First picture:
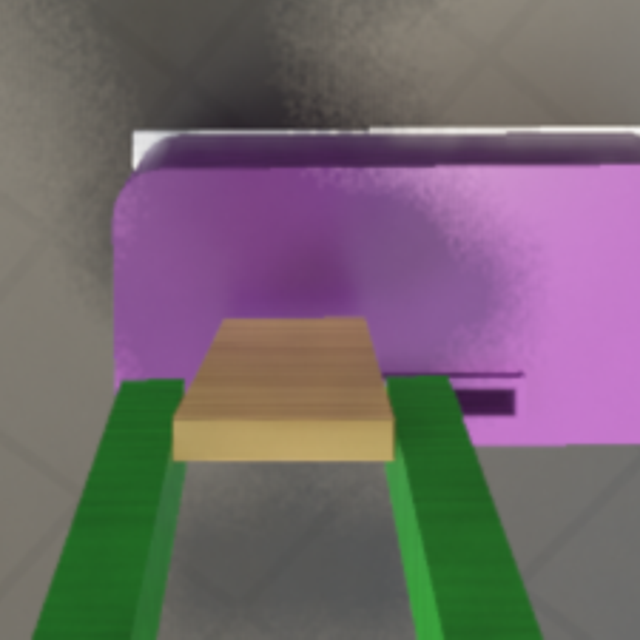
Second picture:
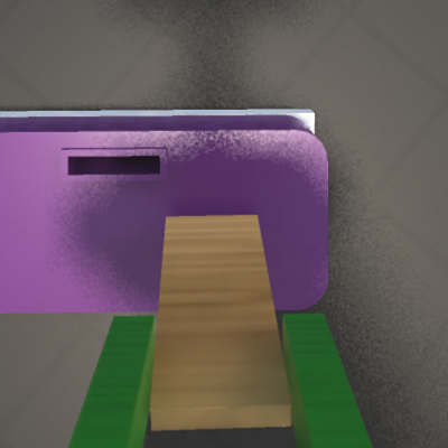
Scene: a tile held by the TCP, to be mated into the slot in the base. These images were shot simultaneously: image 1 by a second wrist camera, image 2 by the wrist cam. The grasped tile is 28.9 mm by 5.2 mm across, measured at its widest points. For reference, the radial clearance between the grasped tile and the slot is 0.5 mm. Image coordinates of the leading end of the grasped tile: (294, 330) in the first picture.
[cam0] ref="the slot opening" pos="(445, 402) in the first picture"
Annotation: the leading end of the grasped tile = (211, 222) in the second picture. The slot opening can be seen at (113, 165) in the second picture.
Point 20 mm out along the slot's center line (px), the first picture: (461, 449)
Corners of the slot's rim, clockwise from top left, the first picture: (374, 389), (516, 387), (516, 416), (374, 417)
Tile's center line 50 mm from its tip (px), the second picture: (216, 320)
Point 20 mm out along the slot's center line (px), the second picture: (103, 179)
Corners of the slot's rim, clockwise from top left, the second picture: (67, 156), (159, 155), (160, 174), (67, 175)
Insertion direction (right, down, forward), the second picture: [-0.01, -0.04, 1.00]
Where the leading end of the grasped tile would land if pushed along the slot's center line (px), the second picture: (211, 218)
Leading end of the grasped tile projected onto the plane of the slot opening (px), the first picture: (294, 321)

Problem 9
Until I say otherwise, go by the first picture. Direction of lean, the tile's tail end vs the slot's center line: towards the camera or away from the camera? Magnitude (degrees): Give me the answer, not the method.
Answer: Towards, 11.8 degrees

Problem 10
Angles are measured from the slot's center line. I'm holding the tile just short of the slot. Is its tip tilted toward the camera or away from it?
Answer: Away from the camera.

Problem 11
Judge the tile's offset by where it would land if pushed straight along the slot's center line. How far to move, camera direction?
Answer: 23.2 mm away from the camera.

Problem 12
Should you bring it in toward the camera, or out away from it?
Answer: Out away from it

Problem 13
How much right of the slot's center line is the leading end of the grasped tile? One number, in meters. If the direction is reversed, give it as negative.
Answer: -0.0277
